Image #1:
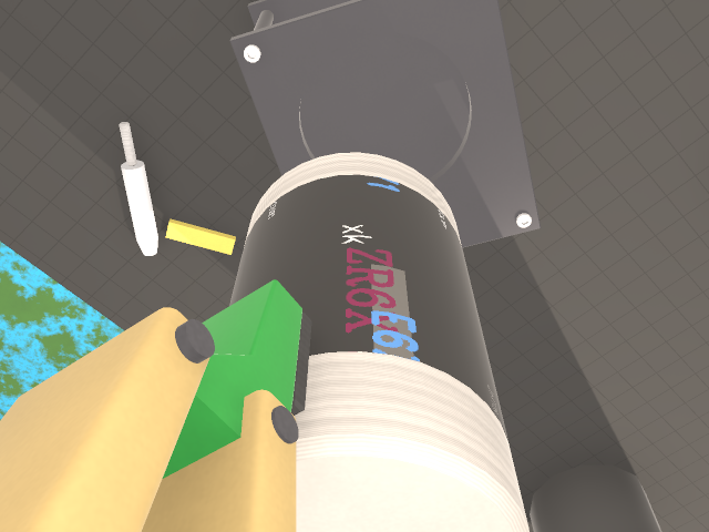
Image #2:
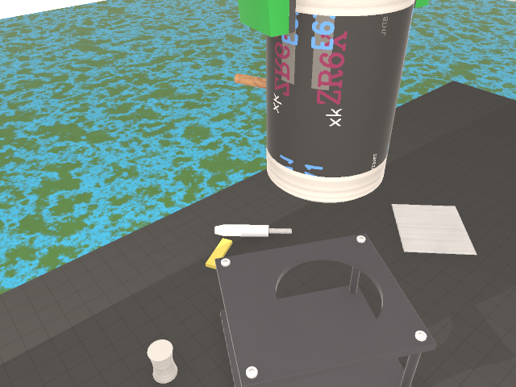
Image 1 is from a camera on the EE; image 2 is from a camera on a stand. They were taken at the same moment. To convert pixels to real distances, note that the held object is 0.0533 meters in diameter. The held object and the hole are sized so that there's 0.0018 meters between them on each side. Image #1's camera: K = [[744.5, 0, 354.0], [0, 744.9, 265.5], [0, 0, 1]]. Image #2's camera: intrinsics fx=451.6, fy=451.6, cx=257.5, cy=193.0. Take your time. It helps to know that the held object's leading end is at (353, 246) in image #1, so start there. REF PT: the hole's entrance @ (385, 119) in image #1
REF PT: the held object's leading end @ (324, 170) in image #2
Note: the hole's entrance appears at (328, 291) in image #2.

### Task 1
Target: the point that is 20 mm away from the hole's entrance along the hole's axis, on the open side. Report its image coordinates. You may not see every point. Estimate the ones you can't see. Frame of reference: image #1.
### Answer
(387, 143)
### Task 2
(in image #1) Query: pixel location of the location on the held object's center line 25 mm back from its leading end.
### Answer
(352, 302)
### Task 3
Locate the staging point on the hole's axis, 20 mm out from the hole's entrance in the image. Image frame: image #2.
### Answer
(331, 264)
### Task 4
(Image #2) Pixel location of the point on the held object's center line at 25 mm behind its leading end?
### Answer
(328, 122)
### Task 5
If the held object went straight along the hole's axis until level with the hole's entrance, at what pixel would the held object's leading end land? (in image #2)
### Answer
(315, 276)
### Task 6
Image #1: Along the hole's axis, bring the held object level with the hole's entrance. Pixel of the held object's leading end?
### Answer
(353, 139)
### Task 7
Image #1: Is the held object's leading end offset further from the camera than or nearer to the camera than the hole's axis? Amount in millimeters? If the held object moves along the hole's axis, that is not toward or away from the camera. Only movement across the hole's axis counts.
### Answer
6 mm further
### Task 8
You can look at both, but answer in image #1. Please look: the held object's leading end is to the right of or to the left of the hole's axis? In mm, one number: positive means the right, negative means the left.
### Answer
-11
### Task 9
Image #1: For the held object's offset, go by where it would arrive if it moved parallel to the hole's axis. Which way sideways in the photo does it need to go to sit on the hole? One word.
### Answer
right
